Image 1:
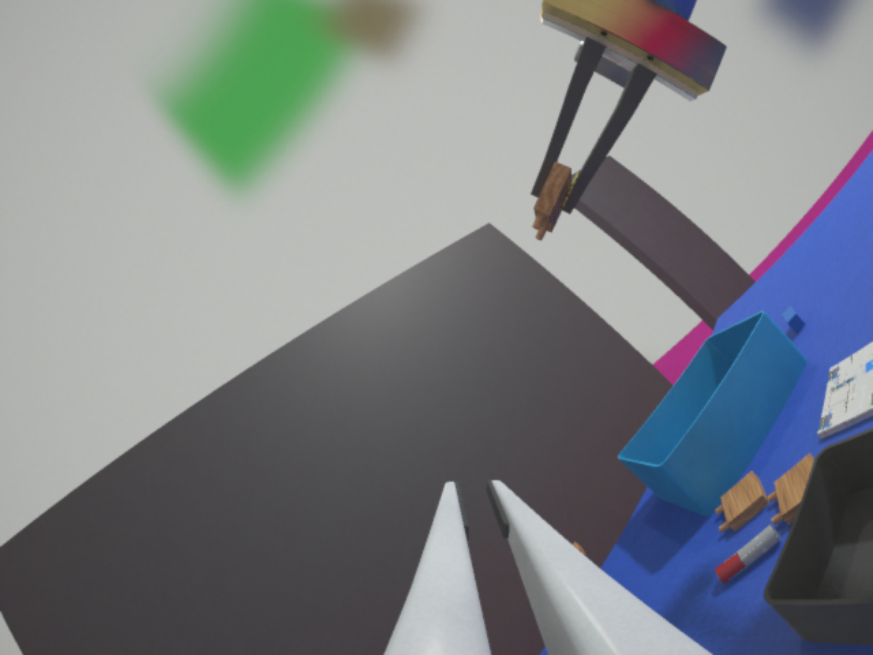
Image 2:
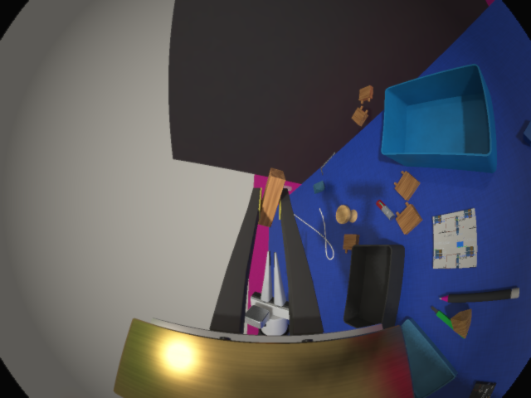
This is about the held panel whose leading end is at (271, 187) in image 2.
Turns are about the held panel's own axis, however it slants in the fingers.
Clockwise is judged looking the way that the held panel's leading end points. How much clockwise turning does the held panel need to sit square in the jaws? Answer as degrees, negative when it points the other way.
-14
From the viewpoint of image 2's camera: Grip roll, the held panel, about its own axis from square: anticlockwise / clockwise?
Clockwise
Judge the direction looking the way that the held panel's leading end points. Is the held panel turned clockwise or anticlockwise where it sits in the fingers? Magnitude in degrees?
Clockwise, 14 degrees
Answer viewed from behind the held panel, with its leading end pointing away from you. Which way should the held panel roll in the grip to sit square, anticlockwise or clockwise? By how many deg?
Anticlockwise, 14 degrees
